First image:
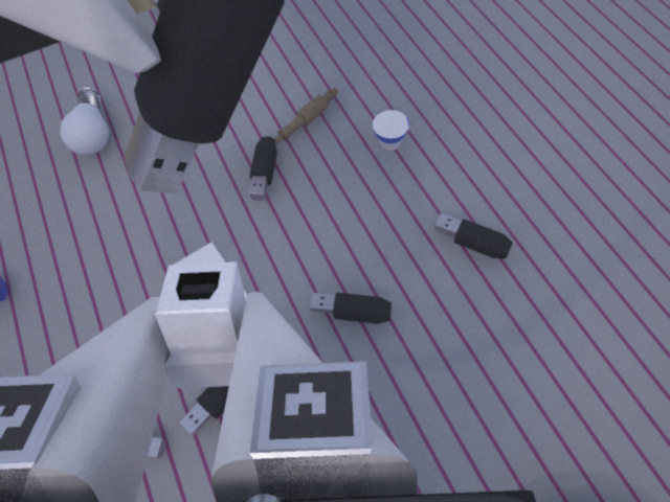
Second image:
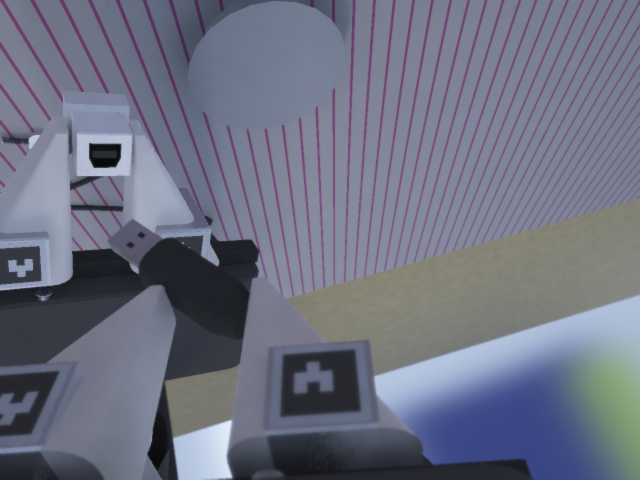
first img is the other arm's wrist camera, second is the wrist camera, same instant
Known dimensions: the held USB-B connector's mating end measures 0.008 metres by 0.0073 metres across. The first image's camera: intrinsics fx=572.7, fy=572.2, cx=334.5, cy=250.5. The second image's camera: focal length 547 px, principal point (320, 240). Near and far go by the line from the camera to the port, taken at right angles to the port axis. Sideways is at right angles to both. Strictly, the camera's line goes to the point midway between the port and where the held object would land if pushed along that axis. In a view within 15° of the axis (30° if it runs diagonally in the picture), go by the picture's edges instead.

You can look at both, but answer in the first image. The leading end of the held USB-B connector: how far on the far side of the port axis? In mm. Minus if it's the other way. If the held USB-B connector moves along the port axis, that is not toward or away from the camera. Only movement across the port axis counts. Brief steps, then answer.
The first image: tip at (153, 177), port at (197, 285)
The second image: tip at (124, 237), port at (105, 155)
Let g be the gap along the axis, d the offset away from the first image's camera, and s the offset to the right in the first image
s ≈ -1.7 mm
In the first image it looks 18.1 mm out along the axis: 0.72 g + 0.69 d + 0.01 s = 18.1
In the second image it looks 20.1 mm out along the axis: 0.51 g - 0.85 d - 0.09 s = 20.1
Solving: g = 30.3 mm, d = -5.3 mm
Final answer: -5.3
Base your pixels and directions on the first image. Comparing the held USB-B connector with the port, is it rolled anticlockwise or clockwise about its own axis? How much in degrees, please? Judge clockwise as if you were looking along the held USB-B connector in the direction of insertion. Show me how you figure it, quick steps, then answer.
Across its tip, its midline runs from (127, 174) to (178, 180)
Matched to the port, that would run from (127, 167) to (178, 187)
So it's rolled about 24° anticlockwise
Final answer: 24° anticlockwise
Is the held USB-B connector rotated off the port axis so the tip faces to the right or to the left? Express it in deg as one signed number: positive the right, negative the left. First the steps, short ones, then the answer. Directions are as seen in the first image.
Tip at (153, 177)
20 mm back along its center line: (197, 67)
If it were straight, that would be at (113, 52)
The difference has a component of 75.3 px to the right
At about 7.68 px/mm, that's 75.3 / 7.68 = 9.8 mm
Its tail end leans asin(9.8 / 20) = 29° that way, so its tip points to the left
Final answer: -29
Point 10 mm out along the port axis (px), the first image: (186, 248)
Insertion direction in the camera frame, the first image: [0.05, 0.73, 0.68]
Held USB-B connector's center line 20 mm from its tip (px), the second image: (183, 278)
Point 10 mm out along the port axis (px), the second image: (110, 174)
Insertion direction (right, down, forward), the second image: [-0.41, -0.61, 0.68]
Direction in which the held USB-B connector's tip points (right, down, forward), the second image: [-0.81, -0.47, 0.34]
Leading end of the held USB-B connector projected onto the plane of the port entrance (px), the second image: (105, 173)
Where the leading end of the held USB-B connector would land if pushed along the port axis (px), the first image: (194, 306)
